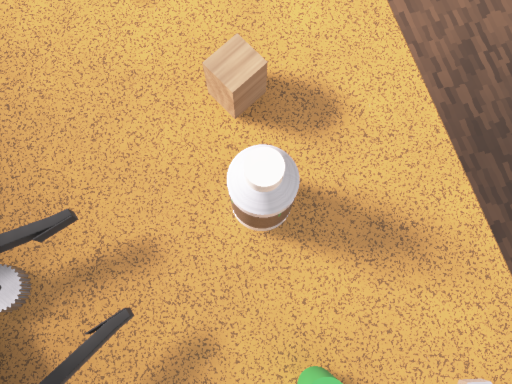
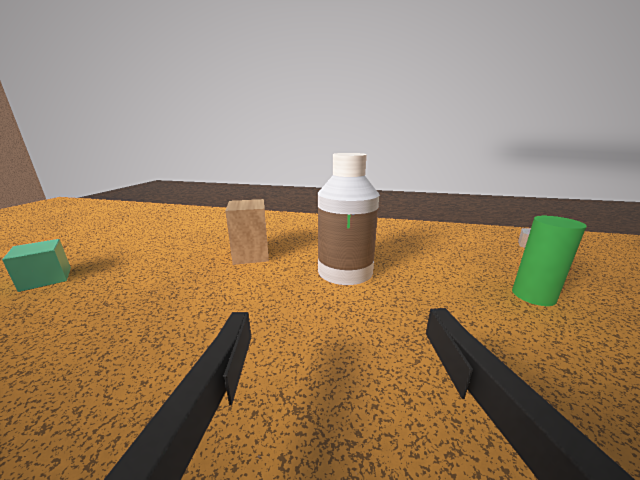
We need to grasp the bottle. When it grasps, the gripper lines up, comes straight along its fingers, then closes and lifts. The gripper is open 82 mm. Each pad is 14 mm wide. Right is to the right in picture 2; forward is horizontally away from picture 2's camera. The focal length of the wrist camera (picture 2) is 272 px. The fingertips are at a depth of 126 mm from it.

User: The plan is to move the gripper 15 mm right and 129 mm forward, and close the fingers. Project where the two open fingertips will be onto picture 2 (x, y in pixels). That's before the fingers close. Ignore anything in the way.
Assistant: (300, 229) and (391, 228)

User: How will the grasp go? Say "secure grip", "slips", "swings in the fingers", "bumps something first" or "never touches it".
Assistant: secure grip
